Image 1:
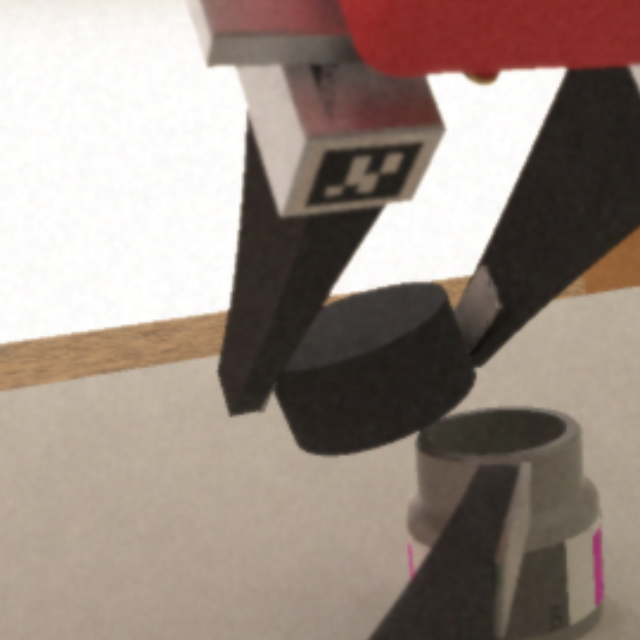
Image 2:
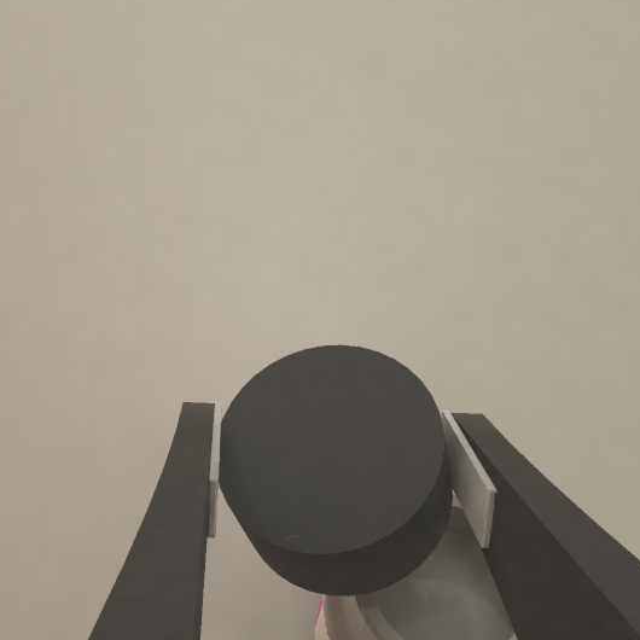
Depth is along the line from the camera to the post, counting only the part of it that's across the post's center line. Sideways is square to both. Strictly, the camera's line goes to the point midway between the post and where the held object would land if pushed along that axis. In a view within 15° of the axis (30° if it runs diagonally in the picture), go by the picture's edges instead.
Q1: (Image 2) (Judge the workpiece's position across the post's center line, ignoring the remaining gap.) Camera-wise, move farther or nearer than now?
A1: Nearer

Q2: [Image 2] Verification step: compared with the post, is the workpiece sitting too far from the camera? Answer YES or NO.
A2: YES

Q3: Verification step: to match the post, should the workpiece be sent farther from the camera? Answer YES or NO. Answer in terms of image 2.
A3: NO

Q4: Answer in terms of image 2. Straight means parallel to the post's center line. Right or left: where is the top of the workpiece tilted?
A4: left

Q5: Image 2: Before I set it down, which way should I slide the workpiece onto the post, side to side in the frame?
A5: Right

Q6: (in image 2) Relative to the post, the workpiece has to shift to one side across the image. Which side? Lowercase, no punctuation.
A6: right
